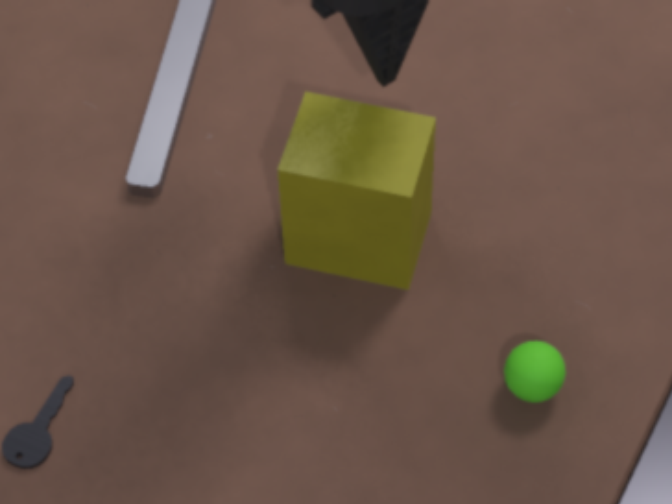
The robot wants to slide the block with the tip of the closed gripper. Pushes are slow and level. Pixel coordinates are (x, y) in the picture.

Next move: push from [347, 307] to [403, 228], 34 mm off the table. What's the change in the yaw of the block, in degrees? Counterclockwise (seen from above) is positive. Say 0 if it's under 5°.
38
